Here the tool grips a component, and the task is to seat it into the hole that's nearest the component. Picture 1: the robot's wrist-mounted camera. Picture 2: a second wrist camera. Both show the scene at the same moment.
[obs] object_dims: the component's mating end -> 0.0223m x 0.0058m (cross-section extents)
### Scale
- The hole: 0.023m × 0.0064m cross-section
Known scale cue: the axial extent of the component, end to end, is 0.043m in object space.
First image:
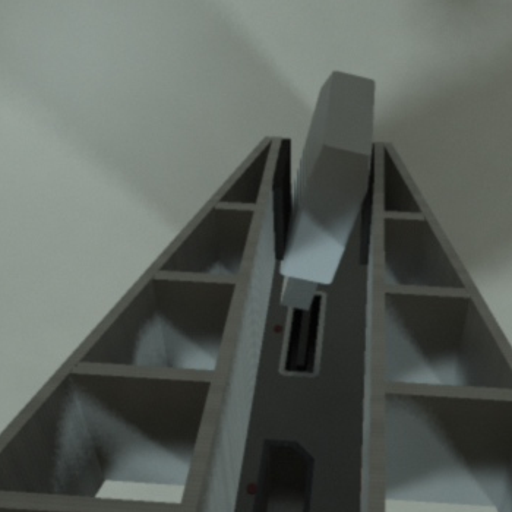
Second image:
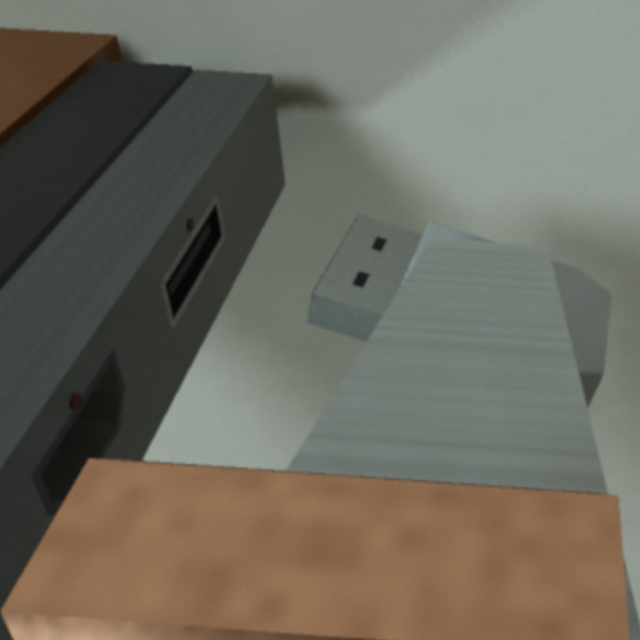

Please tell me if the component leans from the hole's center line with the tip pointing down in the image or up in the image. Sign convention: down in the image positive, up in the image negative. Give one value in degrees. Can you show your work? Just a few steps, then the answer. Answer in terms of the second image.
Tip at (333, 265)
30 mm back along its center line: (519, 324)
If it were straight, that would be at (528, 278)
The difference has a component of 46.7 px down in the image
At about 6.51 px/mm, that's 46.7 / 6.51 = 7.2 mm
Its tail end leans asin(7.2 / 30) = 14° that way, so its tip points up in the image
Final answer: -14
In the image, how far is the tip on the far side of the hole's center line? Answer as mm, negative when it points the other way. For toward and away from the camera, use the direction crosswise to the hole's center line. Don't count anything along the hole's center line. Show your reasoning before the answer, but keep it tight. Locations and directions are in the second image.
The second image: tip at (333, 265), hole at (195, 258)
The first image: tip at (300, 264), hole at (304, 331)
Let g be the gap along the axis, d the offset away from the second image's camera, and s the offset downward in the second image
s ≈ -0.3 mm
In the second image it looks 20.0 mm out along the axis: 0.94 g + 0.35 d = 20.0
In the first image it looks -0.8 mm across the axis (right is positive): 0.65 d + 0.76 s = -0.8
Solving: g = 21.6 mm, d = -0.9 mm
Final answer: -0.9
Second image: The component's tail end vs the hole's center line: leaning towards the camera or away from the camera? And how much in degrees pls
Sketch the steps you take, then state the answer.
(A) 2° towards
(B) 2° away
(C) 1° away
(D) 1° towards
If it were straight, the component would be seen about 78° from end-on
It's seen about 80° from end-on
Its tail end leans 80 - 78 = 2° away from the camera, so its tip points towards the camera
Final answer: B
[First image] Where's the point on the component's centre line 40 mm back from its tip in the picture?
(346, 123)
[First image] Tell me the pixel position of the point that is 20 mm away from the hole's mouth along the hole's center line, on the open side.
(303, 268)
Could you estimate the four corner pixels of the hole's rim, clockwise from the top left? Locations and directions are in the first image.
(295, 293), (321, 295), (313, 373), (284, 371)
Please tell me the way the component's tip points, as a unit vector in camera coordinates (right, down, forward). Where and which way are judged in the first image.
[-0.24, 0.70, 0.68]
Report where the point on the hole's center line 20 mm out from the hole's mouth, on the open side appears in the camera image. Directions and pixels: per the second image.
(323, 266)
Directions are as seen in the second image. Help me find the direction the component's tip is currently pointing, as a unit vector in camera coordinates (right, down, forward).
[-0.95, -0.30, -0.03]
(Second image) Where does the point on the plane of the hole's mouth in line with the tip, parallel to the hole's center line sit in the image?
(193, 256)
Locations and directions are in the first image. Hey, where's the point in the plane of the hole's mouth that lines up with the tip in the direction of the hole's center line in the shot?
(300, 332)
